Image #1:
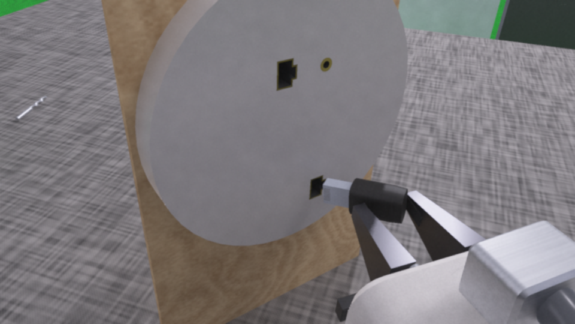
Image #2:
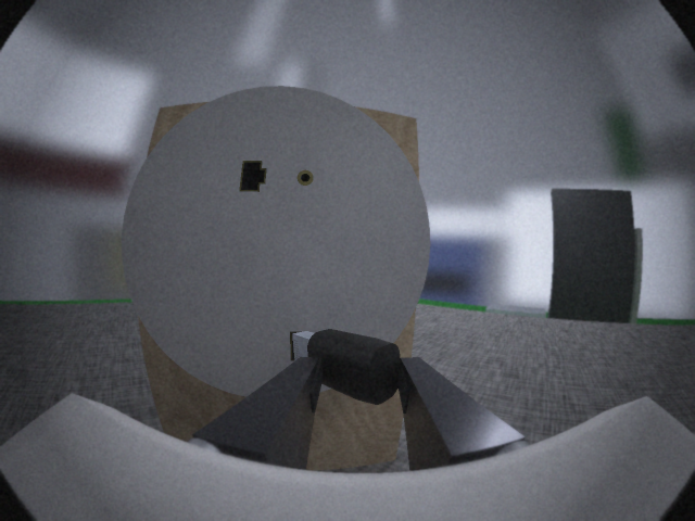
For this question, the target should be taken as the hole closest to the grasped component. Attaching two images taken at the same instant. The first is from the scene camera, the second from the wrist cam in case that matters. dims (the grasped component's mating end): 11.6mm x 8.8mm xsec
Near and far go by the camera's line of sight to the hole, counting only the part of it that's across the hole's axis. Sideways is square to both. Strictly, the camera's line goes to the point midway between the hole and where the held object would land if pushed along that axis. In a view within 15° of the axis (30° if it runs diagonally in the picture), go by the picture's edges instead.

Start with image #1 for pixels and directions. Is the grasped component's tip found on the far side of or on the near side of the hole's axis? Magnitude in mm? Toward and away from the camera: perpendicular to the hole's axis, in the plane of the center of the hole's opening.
near side, 2 mm

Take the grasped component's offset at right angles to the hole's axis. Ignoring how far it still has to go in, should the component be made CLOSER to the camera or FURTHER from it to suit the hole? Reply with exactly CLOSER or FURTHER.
FURTHER

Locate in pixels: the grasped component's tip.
(325, 190)

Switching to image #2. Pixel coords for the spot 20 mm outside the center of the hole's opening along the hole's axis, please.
(301, 366)

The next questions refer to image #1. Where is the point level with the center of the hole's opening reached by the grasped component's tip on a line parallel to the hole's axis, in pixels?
(316, 182)

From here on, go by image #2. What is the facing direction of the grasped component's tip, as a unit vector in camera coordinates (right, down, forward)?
[-0.69, 0.06, 0.72]

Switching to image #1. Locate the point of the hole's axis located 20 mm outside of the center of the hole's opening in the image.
(339, 207)

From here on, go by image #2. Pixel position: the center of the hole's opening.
(300, 346)

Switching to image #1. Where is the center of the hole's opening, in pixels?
(316, 187)

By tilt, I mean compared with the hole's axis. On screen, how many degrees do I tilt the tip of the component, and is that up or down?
28°, up

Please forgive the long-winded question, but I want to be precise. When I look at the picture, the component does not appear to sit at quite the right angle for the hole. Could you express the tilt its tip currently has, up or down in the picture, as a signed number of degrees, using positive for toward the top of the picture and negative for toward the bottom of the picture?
-28°

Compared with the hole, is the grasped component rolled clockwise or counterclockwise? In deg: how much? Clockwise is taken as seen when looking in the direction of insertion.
counterclockwise, 3 deg

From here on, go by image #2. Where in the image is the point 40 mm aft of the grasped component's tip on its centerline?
(381, 373)

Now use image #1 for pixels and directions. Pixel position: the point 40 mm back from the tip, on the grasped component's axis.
(401, 205)

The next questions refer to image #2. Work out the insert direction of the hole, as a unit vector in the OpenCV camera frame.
[-0.20, -0.03, 0.98]

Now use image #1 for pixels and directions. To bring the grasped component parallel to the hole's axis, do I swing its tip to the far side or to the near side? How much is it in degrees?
far side, 18 deg

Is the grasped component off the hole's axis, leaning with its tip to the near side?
yes

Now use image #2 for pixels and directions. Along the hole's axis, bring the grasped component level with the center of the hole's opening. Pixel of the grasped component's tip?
(300, 339)

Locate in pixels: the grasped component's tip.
(300, 346)
